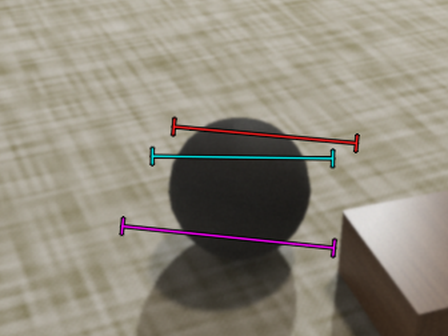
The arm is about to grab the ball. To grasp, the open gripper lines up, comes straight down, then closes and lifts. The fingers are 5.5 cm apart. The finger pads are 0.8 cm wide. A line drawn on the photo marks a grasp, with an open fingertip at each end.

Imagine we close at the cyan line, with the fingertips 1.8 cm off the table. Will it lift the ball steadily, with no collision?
No
